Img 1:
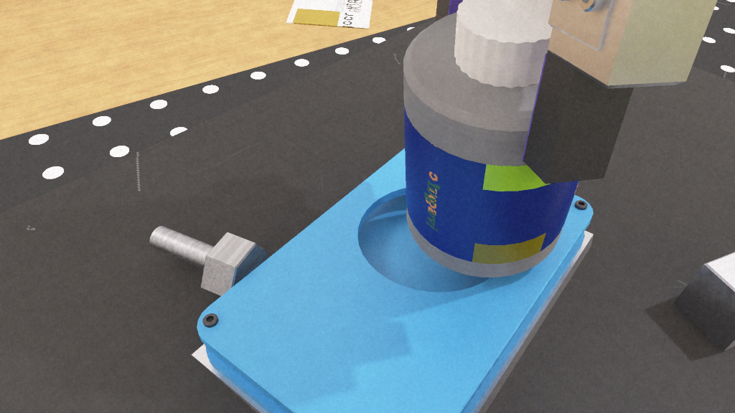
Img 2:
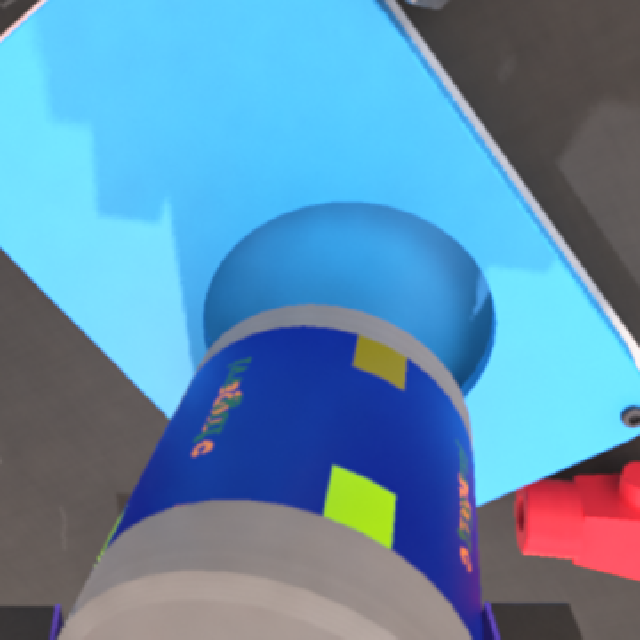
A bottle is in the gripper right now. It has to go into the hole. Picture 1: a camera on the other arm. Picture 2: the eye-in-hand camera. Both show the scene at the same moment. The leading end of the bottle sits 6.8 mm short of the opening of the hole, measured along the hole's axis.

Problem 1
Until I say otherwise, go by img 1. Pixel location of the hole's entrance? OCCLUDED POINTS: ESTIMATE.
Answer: (433, 233)
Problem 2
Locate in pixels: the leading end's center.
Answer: (482, 216)
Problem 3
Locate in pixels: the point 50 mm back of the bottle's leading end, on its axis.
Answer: (499, 103)
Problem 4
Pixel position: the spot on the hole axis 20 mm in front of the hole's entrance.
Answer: (437, 189)
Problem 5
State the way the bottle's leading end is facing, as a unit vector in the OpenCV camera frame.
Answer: [0.07, 0.64, 0.77]
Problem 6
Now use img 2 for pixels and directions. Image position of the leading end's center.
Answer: (326, 424)
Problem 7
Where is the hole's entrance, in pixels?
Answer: (346, 331)
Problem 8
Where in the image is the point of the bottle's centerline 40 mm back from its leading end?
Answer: (288, 590)
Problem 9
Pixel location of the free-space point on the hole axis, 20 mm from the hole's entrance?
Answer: (348, 402)
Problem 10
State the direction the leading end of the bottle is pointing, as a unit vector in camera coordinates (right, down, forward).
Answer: [0.24, -0.36, 0.90]
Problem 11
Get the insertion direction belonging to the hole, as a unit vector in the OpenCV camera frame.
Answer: [0.11, -0.45, 0.88]
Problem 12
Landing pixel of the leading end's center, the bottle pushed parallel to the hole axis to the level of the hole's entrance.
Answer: (326, 400)
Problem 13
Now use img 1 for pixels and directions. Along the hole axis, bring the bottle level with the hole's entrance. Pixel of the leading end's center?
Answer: (479, 230)
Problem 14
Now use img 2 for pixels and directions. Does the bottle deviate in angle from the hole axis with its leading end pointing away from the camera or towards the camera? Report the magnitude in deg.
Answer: Away, 6°
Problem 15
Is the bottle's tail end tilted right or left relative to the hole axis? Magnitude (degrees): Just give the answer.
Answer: Left, 7°
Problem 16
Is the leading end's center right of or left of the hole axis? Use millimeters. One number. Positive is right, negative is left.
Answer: -3.9
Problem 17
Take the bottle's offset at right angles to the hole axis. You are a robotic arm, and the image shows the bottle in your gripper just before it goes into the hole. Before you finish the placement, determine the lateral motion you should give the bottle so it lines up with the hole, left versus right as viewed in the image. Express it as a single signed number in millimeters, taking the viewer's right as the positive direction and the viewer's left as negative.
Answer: +3.9 mm
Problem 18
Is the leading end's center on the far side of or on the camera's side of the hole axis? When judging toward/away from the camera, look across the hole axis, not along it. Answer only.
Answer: Far side
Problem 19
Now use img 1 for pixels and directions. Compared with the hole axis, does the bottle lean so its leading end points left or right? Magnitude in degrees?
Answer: Right, 1°
